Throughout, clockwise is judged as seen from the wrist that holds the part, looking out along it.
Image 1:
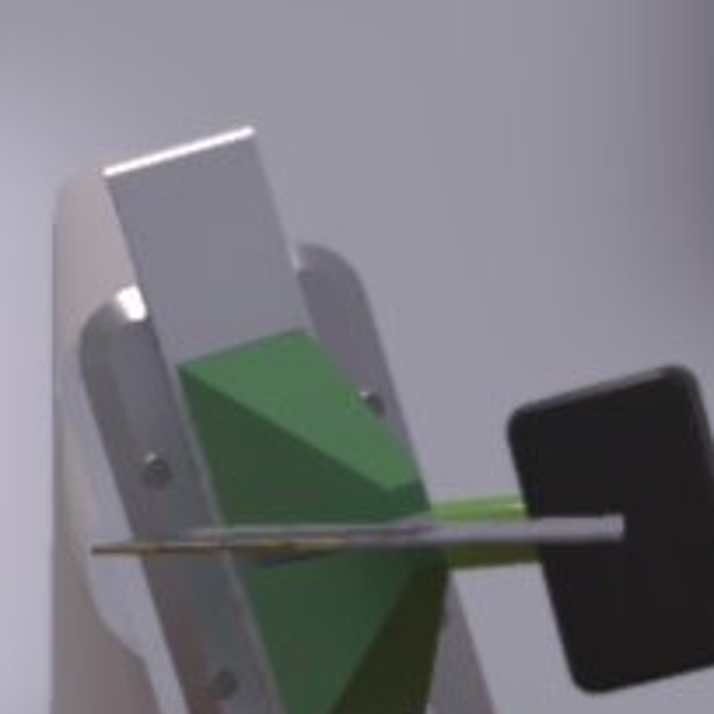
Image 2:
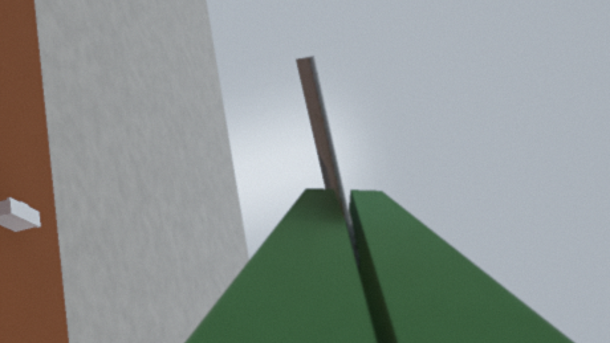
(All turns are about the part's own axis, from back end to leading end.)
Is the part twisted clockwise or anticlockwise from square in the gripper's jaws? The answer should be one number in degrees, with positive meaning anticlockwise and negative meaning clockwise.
15.4
